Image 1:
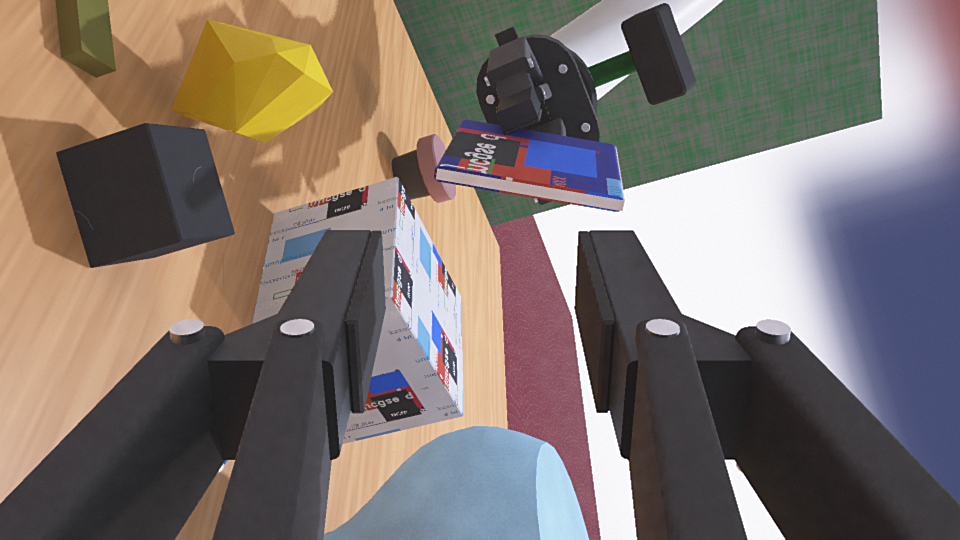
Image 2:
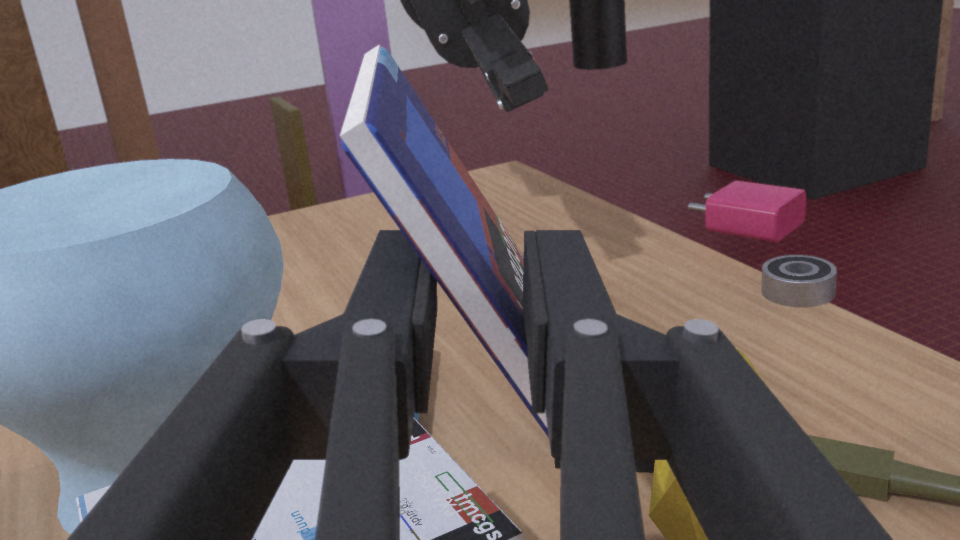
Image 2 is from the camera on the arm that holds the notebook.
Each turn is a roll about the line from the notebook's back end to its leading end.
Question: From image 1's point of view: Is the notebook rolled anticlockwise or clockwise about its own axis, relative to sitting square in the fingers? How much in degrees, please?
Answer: clockwise, 32.0 degrees
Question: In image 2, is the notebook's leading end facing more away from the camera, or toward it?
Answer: away
